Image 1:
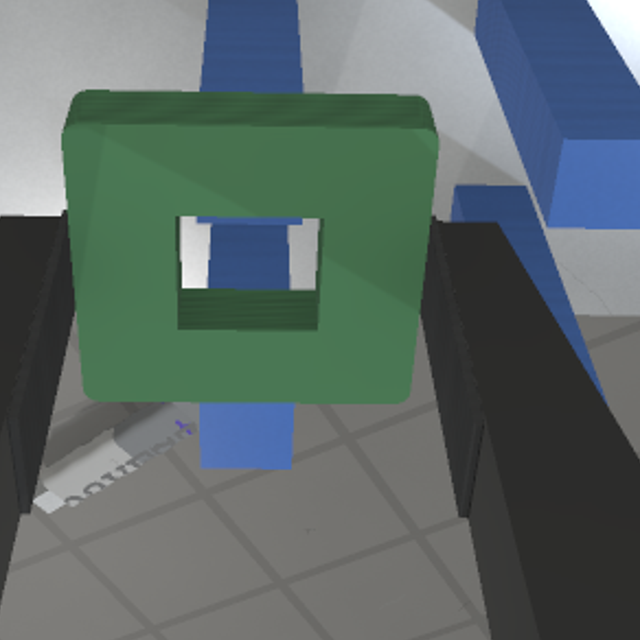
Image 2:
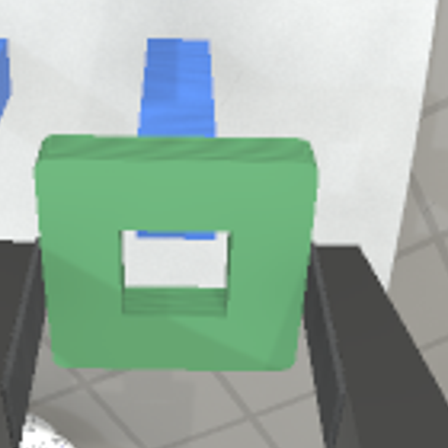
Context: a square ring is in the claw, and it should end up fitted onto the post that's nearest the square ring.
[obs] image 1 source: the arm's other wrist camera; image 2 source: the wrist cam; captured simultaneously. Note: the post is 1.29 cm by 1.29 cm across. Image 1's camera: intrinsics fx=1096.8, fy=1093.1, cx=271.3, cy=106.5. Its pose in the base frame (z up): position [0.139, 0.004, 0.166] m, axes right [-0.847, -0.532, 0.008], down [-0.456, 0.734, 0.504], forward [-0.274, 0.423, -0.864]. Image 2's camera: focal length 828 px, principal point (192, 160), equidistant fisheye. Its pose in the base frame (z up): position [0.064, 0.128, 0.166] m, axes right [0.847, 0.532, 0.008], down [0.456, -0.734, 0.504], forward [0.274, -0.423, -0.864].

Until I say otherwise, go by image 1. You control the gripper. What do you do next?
It's lined up and straight, so guide it straight on.
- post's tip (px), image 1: (250, 180)
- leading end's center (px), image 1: (249, 235)
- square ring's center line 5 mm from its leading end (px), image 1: (249, 264)
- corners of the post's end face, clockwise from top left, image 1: (195, 133), (306, 135), (302, 225), (196, 223)
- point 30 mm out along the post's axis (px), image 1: (247, 357)
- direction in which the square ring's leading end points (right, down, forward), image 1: [-0.01, -0.50, 0.86]
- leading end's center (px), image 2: (175, 246)
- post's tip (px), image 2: (175, 205)
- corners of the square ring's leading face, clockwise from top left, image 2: (40, 133), (313, 137), (289, 339), (58, 336)
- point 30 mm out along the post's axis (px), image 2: (174, 335)
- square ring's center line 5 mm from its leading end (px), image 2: (175, 267)
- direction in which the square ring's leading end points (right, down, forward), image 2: [-0.01, -0.50, 0.86]
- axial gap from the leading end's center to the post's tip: 11 mm
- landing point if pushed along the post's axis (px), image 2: (175, 205)
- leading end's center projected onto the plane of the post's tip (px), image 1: (250, 180)
